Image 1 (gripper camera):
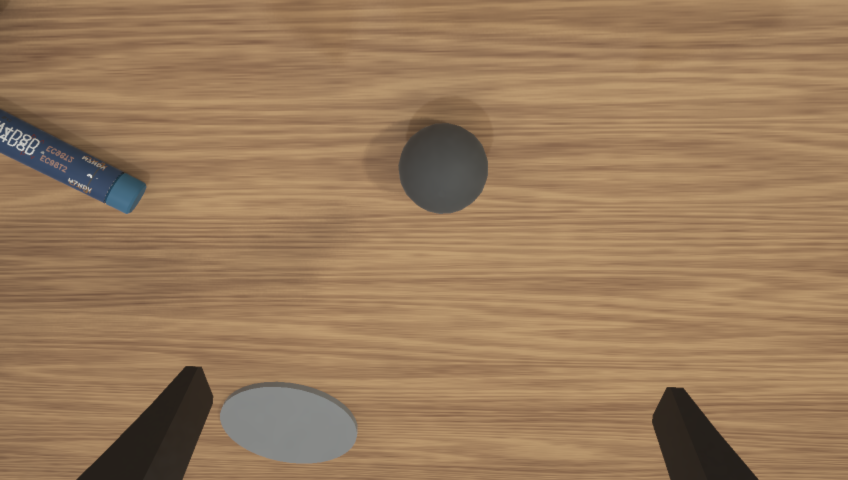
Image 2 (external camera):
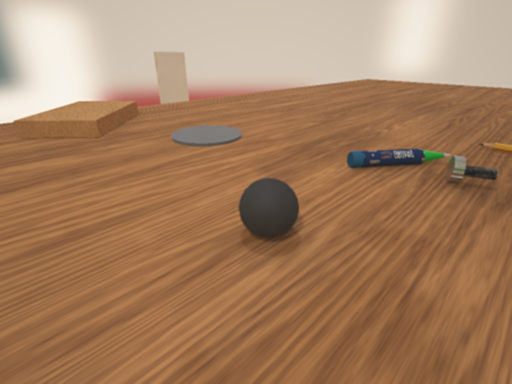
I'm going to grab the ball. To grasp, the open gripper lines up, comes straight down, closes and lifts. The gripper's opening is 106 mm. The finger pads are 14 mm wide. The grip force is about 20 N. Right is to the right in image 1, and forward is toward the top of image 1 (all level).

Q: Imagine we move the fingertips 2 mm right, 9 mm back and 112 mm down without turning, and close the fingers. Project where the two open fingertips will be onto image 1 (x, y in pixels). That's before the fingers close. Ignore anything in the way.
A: [317, 170] and [575, 178]

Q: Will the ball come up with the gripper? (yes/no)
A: yes
